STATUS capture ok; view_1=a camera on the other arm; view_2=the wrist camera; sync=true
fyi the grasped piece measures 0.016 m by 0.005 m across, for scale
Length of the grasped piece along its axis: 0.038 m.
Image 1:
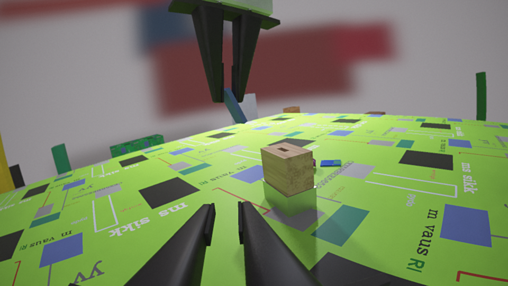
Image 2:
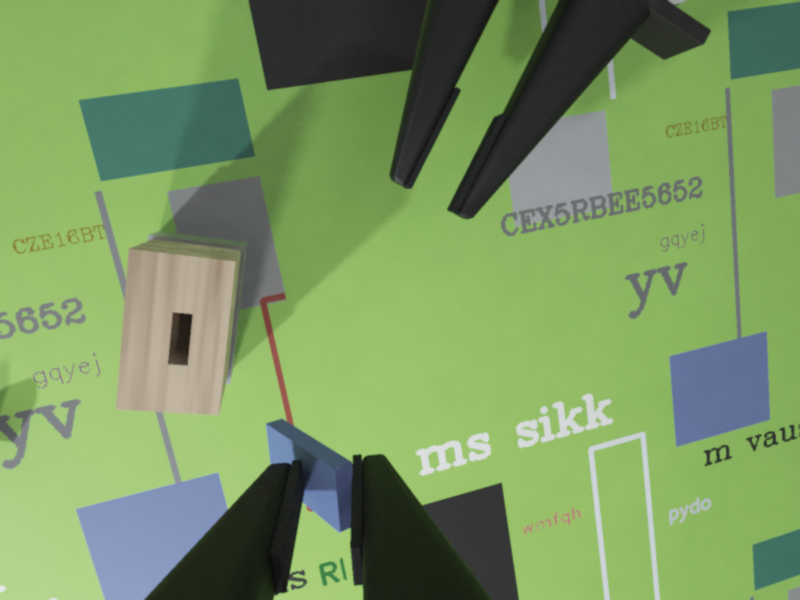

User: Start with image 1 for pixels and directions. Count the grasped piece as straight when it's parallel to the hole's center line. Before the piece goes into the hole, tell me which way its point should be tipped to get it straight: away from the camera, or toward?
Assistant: Toward
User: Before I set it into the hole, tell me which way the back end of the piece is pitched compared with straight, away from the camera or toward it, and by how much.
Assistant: Toward the camera by 15°
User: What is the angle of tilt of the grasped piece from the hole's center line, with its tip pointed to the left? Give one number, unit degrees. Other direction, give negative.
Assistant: -18
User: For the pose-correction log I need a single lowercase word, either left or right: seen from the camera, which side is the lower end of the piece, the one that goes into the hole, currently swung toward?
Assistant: right
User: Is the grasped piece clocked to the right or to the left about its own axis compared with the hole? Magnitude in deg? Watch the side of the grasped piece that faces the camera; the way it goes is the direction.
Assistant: 12 degrees right
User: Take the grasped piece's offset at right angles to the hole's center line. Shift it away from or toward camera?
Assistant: Toward
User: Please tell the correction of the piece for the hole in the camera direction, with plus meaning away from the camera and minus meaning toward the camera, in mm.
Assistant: -6 mm
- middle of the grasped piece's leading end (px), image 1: [241, 122]
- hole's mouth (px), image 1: [282, 149]
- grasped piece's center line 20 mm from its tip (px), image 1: [232, 105]
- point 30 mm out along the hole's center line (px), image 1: [279, 120]
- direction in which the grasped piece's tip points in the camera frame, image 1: [0.43, 0.79, 0.44]
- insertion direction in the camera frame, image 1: [0.13, 0.97, 0.23]
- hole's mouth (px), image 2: [180, 339]
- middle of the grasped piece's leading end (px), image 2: [276, 447]
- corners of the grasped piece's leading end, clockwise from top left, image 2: [265, 423], [281, 418], [287, 470], [271, 476]
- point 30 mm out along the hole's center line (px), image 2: [164, 366]
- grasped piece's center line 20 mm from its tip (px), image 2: [309, 470]
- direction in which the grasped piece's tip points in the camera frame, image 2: [-0.59, -0.10, 0.80]
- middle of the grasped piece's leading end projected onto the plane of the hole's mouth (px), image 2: [275, 407]
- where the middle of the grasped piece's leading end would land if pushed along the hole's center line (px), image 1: [246, 152]
